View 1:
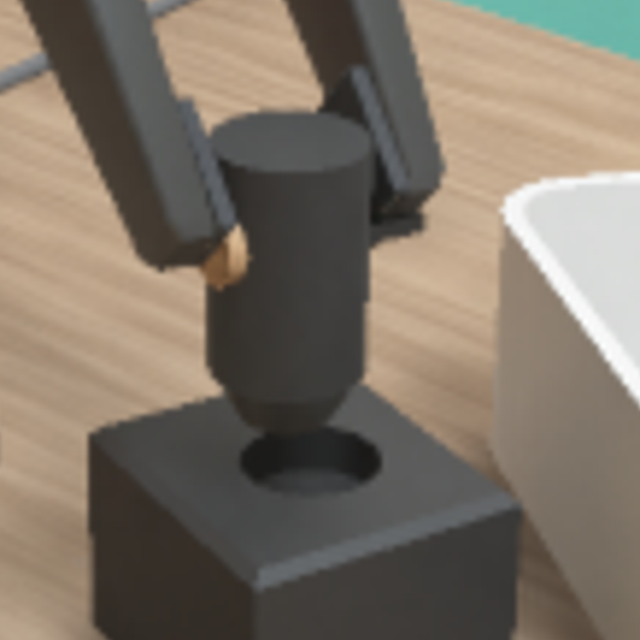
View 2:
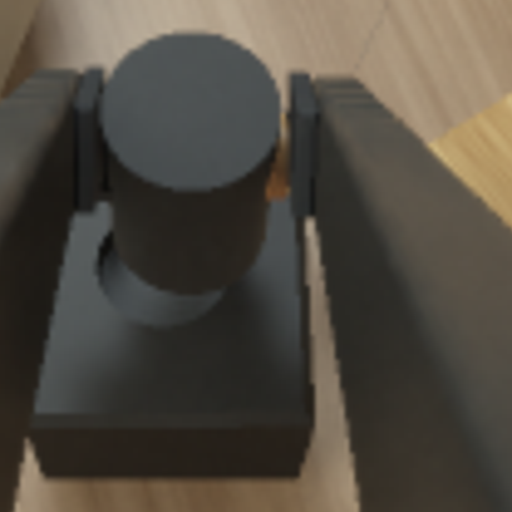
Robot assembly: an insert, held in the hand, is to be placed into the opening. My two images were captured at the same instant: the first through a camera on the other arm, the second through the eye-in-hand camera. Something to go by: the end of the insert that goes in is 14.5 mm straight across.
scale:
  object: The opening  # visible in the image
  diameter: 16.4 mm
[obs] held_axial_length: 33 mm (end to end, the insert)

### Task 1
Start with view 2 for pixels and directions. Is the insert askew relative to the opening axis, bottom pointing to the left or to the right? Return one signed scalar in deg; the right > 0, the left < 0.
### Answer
0
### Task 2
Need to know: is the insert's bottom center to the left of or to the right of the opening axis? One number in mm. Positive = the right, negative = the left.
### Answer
3.1
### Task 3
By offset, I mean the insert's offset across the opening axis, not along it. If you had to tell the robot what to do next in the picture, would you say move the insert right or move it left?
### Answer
I'd say move it left.
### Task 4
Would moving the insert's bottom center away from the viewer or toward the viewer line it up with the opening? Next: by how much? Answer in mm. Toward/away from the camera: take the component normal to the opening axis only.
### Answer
Away, 0.3 mm
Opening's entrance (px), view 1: (310, 460)
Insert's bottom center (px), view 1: (286, 412)
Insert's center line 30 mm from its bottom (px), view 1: (289, 165)
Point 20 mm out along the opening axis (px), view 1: (313, 301)
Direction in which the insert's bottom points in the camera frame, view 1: [-0.06, 0.92, 0.40]
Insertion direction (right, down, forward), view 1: [-0.06, 0.92, 0.40]
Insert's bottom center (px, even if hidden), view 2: (188, 244)
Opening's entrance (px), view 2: (163, 264)
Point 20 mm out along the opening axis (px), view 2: (161, 193)
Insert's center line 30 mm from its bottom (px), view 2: (190, 122)
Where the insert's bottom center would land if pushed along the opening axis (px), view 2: (188, 266)
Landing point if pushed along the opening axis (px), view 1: (285, 465)
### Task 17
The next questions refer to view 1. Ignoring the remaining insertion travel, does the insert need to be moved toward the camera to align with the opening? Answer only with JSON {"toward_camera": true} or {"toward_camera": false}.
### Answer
{"toward_camera": false}
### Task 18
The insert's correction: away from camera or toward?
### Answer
Away from the camera.
